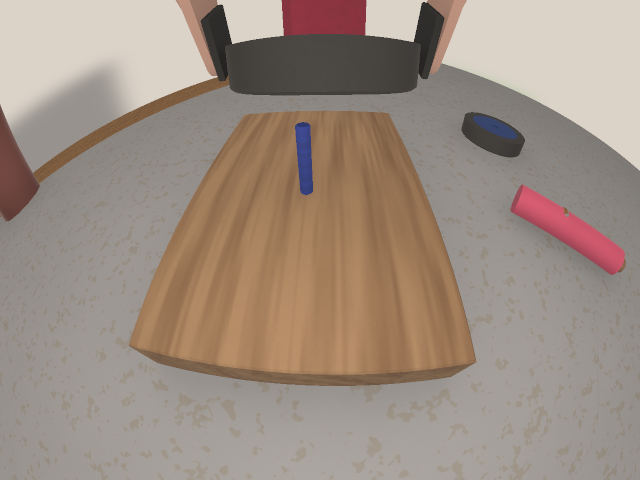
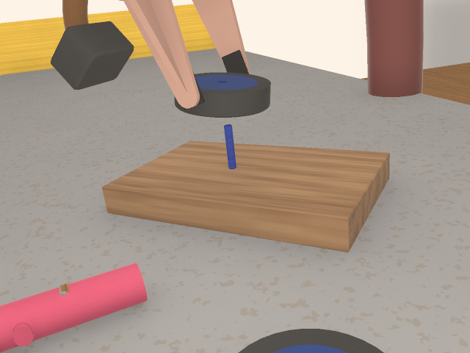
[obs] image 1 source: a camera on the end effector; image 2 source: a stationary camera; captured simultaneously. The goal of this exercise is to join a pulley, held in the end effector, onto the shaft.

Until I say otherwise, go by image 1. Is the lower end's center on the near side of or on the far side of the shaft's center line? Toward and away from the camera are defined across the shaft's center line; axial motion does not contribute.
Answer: far side
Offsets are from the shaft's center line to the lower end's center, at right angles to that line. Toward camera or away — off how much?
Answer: 1.5 mm away from the camera.
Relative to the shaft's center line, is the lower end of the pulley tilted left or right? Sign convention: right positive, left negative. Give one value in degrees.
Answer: 0
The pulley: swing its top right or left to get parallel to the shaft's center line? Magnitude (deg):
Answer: 0 degrees
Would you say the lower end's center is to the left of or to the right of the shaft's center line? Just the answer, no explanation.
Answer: right
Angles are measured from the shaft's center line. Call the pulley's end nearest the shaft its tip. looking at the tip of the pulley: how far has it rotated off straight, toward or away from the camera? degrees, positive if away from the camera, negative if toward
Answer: -7°
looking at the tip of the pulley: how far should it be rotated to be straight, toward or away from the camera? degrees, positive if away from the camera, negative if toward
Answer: +7°
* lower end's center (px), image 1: [323, 80]
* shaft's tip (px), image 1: [302, 124]
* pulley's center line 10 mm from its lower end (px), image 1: [323, 46]
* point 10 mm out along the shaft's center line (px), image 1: [300, 93]
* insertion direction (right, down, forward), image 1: [0.01, 0.67, 0.74]
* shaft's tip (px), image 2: [227, 125]
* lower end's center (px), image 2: [222, 104]
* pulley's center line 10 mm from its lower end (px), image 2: [222, 86]
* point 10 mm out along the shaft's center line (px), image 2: [225, 107]
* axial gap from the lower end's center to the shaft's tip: 13.4 mm
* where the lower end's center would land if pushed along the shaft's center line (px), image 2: [225, 128]
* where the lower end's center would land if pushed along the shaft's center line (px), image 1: [323, 121]
